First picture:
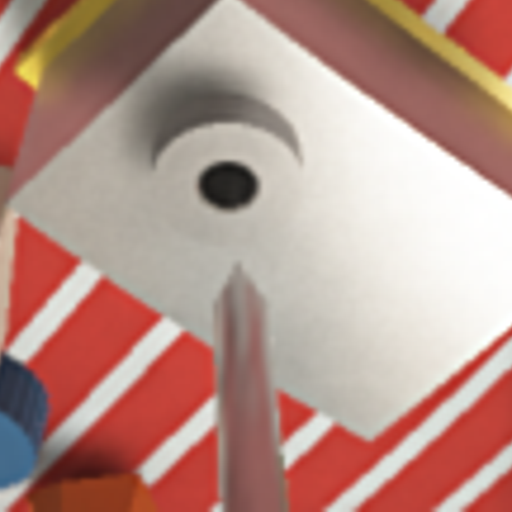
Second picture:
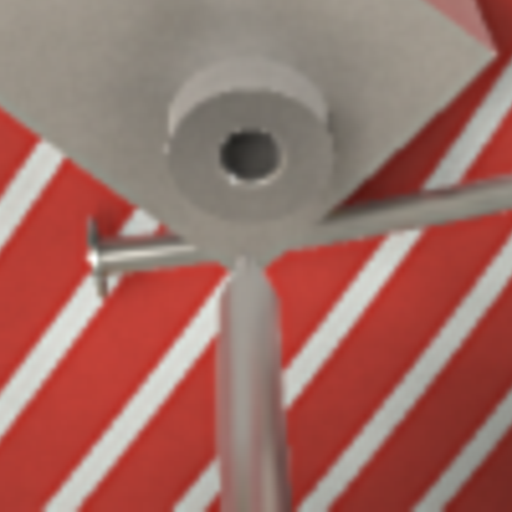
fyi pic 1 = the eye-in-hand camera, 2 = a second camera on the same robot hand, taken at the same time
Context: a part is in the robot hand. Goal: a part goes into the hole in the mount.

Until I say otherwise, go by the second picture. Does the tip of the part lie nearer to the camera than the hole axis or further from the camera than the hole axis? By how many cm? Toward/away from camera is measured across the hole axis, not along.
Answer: 0.1 cm further
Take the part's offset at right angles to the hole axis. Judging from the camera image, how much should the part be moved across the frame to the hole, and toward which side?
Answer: 1 mm toward the right
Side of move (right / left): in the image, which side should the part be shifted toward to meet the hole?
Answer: Right
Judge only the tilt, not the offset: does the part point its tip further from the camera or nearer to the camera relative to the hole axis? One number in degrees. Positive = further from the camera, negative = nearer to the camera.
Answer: -0.6
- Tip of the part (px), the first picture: x=238, y=265
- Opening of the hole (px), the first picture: x=228, y=187
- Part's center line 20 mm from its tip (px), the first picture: x=245, y=378
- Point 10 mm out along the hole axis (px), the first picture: x=228, y=232
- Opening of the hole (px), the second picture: x=250, y=157
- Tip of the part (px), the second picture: x=247, y=253
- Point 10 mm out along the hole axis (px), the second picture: x=253, y=206
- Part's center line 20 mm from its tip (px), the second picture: x=251, y=378
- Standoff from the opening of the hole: 1.8 cm
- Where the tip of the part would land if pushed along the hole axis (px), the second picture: x=242, y=163
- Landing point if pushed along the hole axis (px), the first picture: x=235, y=182
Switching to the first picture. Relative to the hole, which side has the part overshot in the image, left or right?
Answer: Right
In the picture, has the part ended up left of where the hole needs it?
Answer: No
